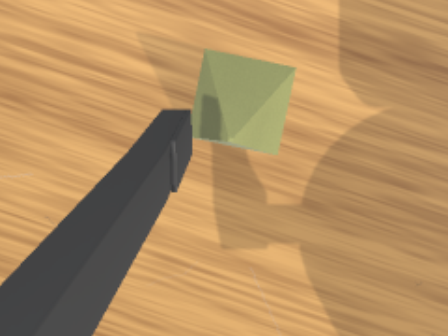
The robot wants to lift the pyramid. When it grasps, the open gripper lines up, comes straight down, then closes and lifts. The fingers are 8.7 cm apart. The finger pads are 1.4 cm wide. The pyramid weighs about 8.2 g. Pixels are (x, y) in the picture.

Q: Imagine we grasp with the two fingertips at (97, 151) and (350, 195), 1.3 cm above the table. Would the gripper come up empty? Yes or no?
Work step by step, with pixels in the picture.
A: Way in: clear.
Between the pads: nothing. They close 0.4 cm to the side of it.
Answer: Yes
